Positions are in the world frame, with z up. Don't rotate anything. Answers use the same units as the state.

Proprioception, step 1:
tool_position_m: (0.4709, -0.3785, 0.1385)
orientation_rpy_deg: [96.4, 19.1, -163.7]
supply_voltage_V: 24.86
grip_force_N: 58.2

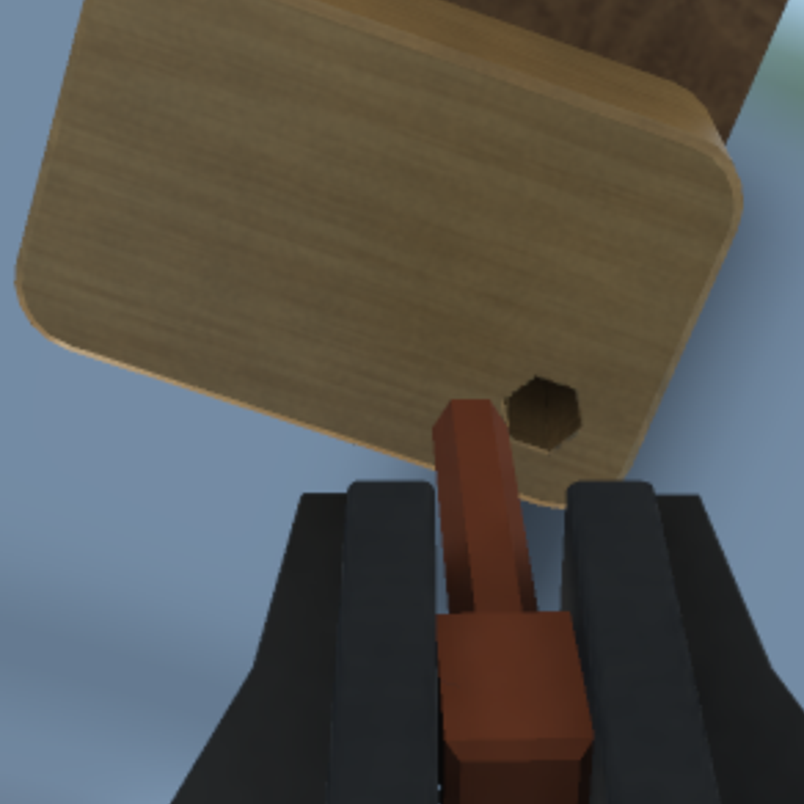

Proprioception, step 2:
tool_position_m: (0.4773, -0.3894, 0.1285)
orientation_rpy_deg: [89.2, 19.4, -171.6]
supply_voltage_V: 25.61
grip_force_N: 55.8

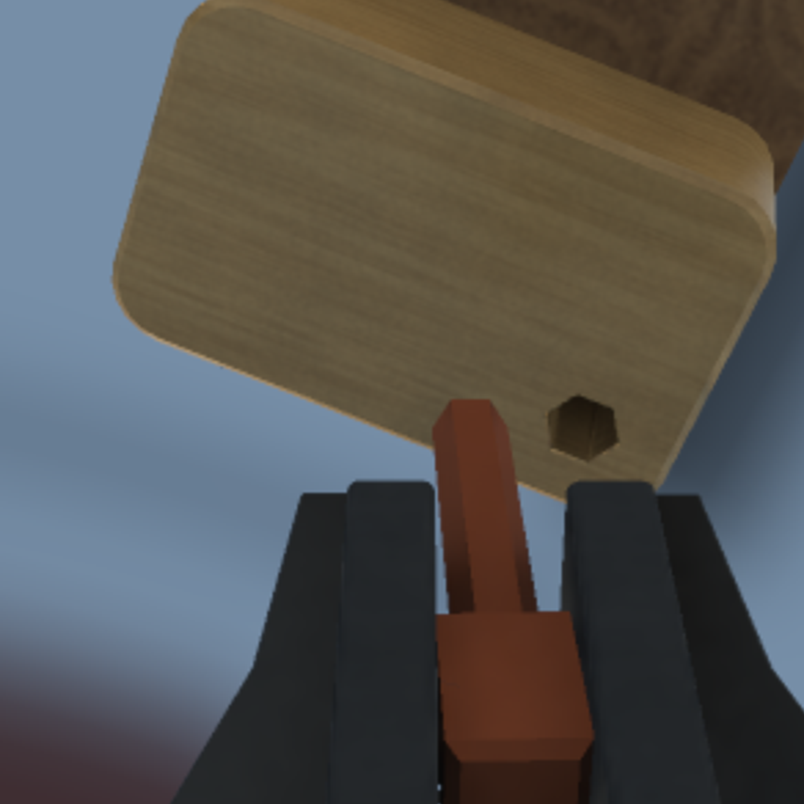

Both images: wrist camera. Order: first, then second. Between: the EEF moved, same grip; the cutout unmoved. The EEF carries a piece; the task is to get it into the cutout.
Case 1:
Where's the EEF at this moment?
(0.4773, -0.3894, 0.1285)

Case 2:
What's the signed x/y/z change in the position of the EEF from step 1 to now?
(0.0064, -0.0109, -0.0100)

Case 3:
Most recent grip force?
55.8 N
